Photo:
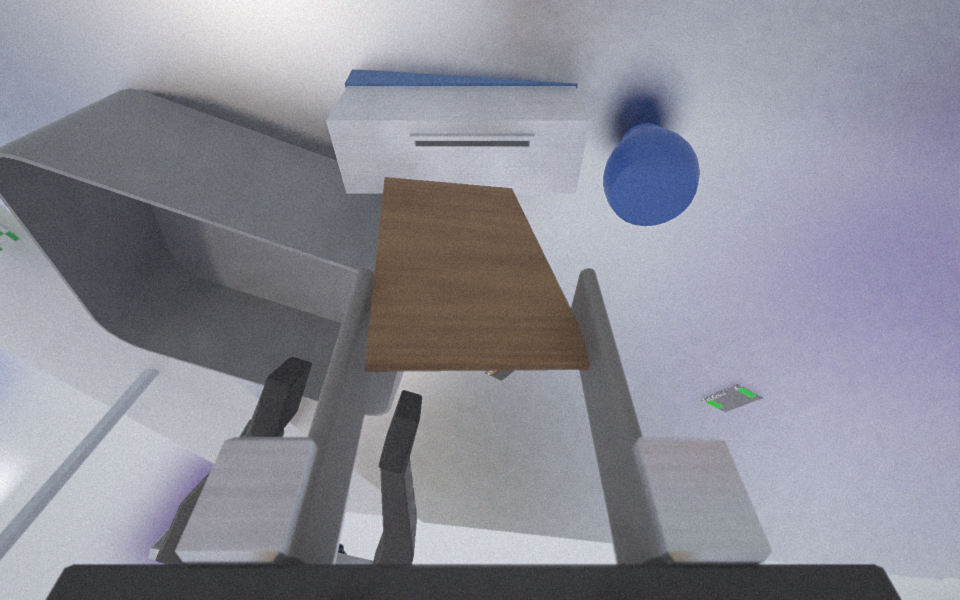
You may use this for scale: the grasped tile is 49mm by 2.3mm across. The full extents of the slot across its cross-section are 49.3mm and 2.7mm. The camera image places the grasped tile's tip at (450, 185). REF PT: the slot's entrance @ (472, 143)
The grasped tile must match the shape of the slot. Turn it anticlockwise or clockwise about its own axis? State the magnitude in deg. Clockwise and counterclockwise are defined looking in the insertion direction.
Anticlockwise, 9.3 deg
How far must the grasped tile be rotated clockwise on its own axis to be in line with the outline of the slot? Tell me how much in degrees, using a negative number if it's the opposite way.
-9.3
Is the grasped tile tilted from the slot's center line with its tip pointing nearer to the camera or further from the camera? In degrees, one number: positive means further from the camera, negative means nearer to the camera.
+8.4
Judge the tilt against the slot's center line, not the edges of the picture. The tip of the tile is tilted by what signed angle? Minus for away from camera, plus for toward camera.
-8.4°
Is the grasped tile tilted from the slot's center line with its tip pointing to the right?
No
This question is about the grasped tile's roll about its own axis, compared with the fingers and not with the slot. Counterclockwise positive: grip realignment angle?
+8.7°
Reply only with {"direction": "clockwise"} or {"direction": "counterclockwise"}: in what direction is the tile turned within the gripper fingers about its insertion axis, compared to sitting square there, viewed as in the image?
{"direction": "clockwise"}
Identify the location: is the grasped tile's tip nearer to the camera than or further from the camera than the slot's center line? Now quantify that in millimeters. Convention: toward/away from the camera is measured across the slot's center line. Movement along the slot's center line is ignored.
Further, 2.8 mm
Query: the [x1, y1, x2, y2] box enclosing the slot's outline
[414, 140, 529, 146]
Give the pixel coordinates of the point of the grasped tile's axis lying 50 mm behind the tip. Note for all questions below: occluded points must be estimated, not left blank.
(464, 256)
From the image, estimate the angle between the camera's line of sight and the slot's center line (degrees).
25.9 deg
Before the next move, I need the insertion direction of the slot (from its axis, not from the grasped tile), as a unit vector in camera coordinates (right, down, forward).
[0.00, -0.73, 0.68]
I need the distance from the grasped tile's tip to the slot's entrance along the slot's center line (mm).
29.7 mm
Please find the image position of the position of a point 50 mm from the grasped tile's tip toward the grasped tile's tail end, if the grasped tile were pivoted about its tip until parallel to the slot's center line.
(441, 275)
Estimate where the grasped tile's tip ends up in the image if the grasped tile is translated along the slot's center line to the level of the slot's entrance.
(453, 148)
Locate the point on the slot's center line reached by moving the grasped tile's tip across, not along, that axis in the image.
(471, 180)
